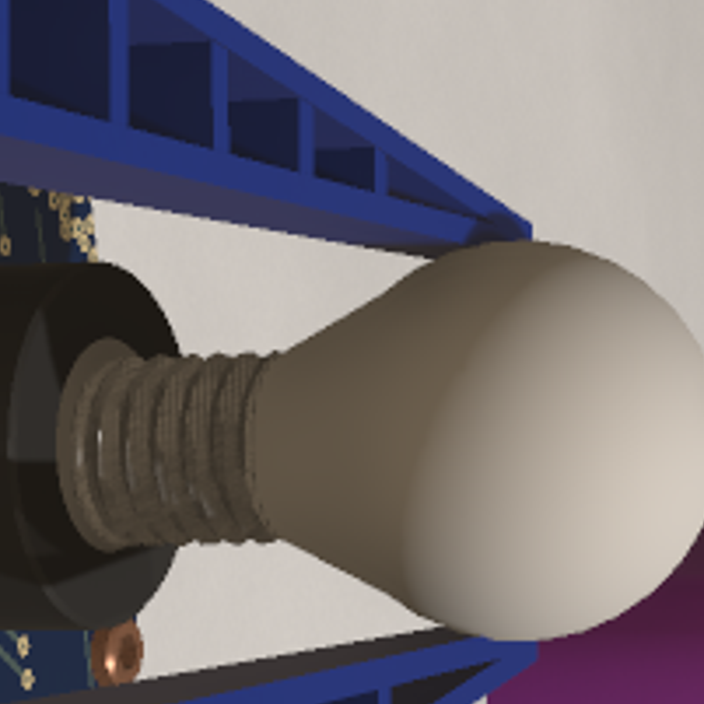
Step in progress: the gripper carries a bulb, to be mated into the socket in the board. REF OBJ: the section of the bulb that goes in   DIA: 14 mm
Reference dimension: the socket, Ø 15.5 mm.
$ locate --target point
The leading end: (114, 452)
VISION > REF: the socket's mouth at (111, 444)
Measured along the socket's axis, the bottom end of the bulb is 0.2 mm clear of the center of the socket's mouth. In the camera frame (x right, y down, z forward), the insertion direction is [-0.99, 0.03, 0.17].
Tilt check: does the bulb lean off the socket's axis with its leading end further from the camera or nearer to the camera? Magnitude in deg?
0°

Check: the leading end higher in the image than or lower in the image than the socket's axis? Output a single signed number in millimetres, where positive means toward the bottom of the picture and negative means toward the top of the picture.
0.5

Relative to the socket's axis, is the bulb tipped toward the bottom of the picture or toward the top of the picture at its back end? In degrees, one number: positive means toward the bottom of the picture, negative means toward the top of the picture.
0

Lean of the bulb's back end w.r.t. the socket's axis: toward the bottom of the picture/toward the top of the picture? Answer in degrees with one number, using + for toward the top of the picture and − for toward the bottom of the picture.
0
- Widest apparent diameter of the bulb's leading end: 185 px
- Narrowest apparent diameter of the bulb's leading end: 91 px
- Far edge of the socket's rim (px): (162, 443)
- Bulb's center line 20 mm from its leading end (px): (375, 444)
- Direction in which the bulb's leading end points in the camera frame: [-0.98, 0.04, 0.17]
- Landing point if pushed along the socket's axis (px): (111, 452)
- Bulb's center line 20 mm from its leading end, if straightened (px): (375, 445)
